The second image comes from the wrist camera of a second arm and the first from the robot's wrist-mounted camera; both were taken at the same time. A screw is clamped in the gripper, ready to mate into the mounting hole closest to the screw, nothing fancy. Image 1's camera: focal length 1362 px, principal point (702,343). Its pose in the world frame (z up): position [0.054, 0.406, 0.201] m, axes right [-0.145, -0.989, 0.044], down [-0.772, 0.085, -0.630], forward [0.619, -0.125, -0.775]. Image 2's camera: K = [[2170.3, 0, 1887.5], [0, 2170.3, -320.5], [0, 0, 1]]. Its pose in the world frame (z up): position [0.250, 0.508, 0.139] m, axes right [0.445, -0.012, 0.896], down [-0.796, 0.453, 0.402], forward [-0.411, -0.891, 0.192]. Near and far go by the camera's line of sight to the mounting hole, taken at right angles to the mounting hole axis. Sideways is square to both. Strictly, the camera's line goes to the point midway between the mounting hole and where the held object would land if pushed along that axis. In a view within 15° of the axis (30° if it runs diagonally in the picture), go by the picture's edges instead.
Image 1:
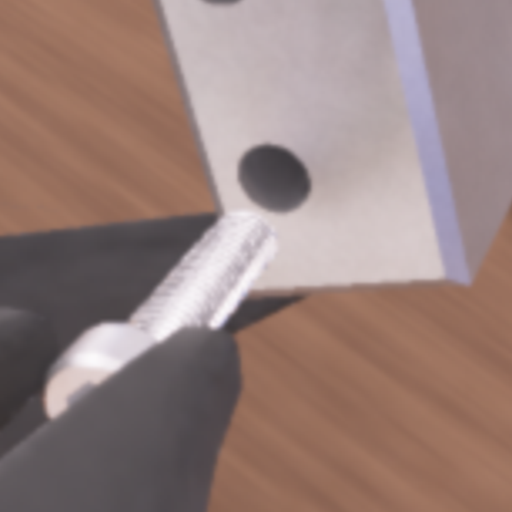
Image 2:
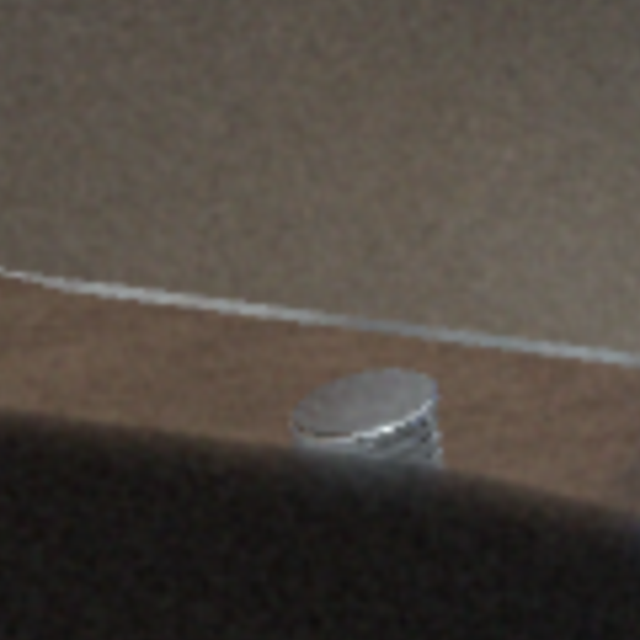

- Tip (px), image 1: (248,238)
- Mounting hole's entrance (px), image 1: (274,179)
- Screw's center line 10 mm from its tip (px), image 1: (205,288)
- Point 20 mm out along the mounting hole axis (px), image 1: (190,272)
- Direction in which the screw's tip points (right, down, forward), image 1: [0.08, -0.50, 0.86]
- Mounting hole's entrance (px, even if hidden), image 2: (409,258)
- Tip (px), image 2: (363,399)
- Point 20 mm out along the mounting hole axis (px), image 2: (437,623)
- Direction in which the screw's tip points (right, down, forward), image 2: [0.09, -0.97, -0.23]
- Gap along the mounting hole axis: 7.7 mm
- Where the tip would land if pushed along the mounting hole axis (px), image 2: (351,254)
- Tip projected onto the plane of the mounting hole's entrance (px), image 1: (277,204)
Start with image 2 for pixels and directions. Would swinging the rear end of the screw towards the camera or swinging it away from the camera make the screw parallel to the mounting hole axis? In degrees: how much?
0.0°
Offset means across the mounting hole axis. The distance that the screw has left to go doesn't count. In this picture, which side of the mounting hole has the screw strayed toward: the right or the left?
It has strayed toward the left.
